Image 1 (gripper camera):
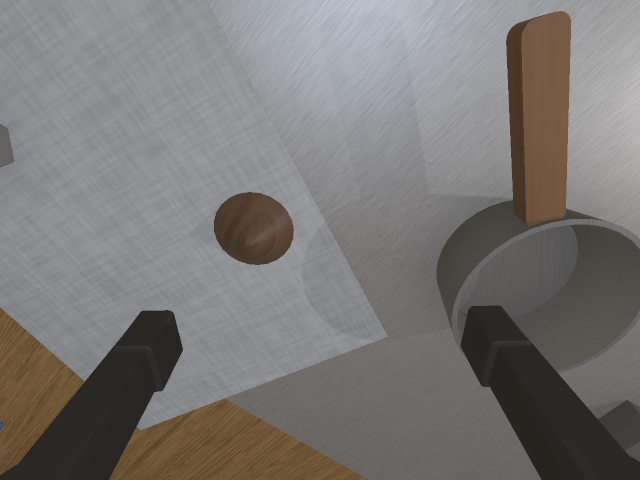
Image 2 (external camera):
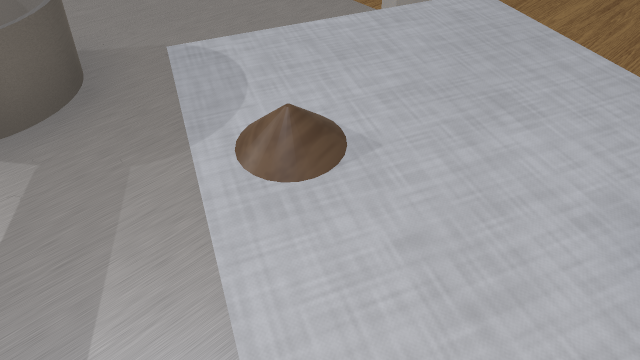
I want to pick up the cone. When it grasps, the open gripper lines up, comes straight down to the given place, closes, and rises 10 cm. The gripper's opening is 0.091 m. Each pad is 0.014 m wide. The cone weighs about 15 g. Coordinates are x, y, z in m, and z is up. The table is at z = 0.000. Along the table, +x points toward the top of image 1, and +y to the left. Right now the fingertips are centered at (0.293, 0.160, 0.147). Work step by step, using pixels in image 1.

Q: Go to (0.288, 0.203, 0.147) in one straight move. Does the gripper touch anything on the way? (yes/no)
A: Path of the gripper's tip: (321, 329) to (187, 341)
Height above the table: 0.147 m to 0.147 m
Nothing is in the way.
Answer: no
